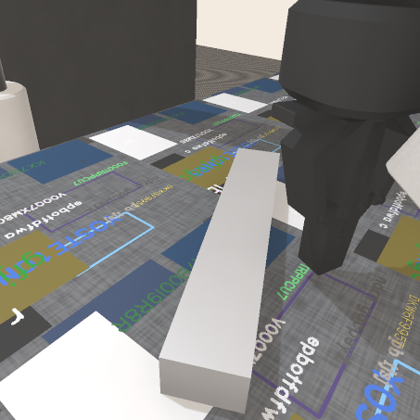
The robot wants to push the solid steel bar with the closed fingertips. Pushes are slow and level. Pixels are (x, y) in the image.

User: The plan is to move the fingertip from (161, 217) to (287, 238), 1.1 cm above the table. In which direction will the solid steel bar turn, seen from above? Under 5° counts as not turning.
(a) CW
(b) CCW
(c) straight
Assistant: a
